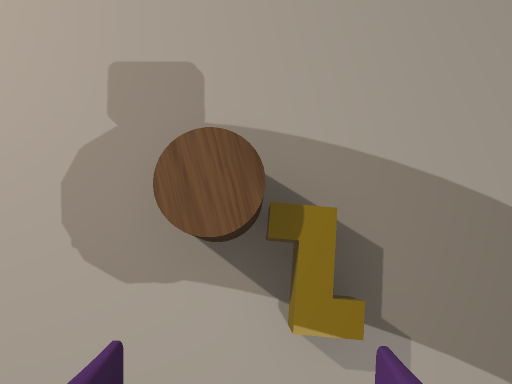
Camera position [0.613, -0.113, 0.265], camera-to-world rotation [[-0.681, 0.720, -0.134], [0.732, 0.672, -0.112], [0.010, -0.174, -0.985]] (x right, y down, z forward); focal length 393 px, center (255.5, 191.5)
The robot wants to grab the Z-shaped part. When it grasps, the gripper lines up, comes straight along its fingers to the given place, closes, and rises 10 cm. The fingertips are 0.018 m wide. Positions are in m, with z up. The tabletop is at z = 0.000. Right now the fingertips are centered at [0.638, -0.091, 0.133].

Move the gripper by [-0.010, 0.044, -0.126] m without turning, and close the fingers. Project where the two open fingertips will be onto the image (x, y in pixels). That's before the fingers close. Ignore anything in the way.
[249, 352] and [377, 355]

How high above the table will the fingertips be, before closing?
0.007 m

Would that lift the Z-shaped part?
No.
